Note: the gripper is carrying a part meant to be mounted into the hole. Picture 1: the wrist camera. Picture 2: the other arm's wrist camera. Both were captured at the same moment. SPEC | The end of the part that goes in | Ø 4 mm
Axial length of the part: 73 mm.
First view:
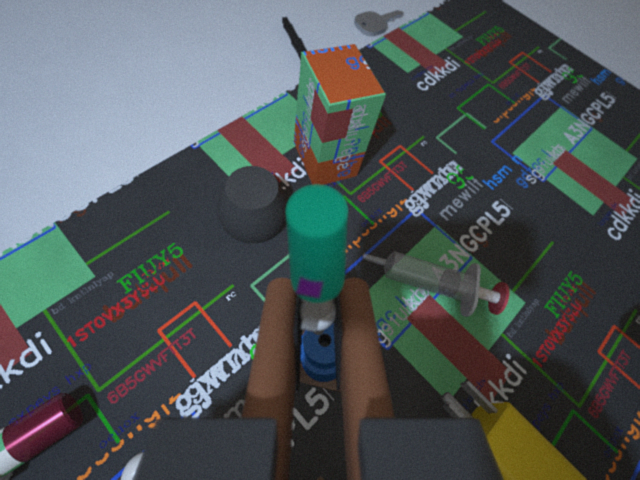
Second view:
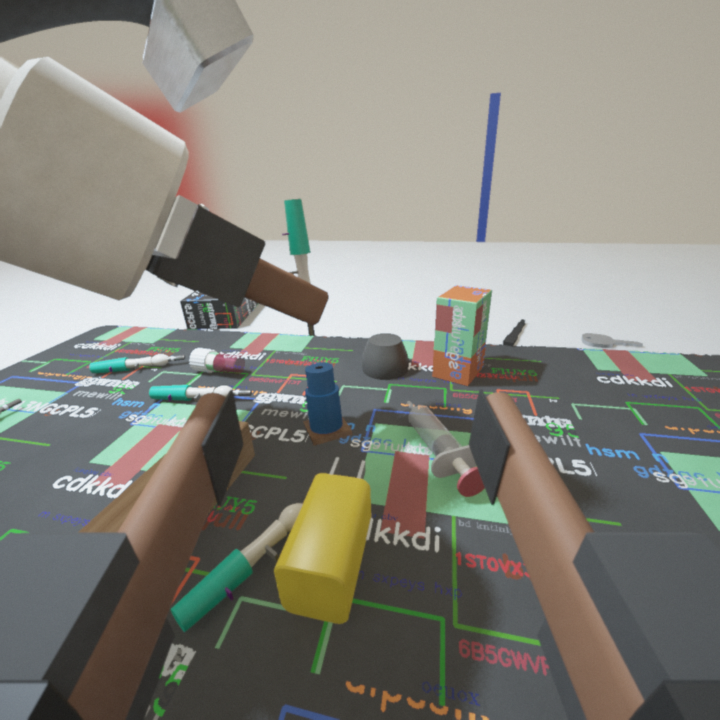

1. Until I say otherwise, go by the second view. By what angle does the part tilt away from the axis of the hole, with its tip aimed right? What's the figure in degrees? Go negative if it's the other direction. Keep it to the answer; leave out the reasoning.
1
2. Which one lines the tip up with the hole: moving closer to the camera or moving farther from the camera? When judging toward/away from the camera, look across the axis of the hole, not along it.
closer
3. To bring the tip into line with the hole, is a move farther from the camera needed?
no
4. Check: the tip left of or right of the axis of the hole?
left
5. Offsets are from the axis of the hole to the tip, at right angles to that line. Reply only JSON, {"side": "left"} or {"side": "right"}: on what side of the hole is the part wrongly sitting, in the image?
{"side": "left"}
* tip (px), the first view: (318, 328)
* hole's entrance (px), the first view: (324, 340)
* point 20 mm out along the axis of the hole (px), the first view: (325, 326)
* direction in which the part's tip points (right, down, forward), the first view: [0.00, 0.46, 0.89]
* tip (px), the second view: (311, 335)
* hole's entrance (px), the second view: (318, 367)
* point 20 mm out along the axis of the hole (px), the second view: (314, 335)
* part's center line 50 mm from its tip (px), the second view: (299, 246)
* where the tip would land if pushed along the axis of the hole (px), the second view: (316, 366)
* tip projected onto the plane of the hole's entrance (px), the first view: (318, 341)
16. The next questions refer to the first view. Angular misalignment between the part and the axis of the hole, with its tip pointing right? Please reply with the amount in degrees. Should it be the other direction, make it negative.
0
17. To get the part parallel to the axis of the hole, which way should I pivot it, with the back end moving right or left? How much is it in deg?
0 degrees
